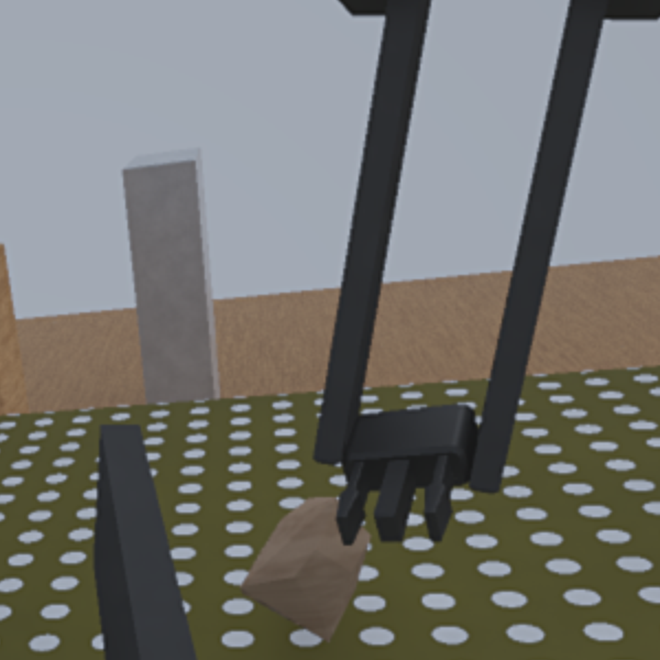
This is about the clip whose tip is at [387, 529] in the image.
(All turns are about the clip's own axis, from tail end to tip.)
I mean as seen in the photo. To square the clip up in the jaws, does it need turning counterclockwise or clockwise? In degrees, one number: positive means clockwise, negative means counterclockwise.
18.6
